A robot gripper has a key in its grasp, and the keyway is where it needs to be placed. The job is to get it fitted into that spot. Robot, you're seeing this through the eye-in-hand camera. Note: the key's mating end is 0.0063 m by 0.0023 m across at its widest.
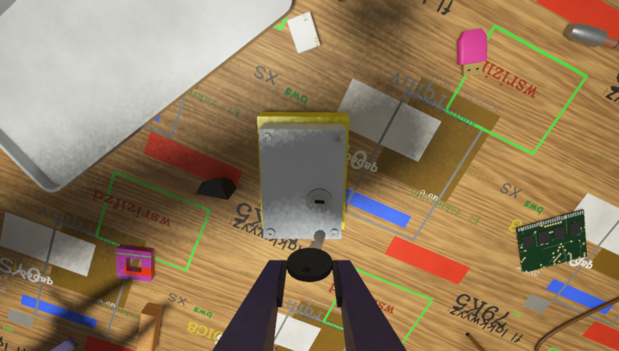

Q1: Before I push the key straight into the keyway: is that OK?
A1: Not yet. Swing the key's tail end 13 deg right and 3 deg closer to the camera, pivoting on its leading end. Then guide it straight in.
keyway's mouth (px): [319, 201]
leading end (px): [321, 231]
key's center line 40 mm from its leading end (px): [304, 278]
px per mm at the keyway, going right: 1.4
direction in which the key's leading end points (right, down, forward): [0.22, -0.37, 0.90]
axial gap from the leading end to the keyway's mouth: 44 mm
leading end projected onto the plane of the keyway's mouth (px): [318, 201]
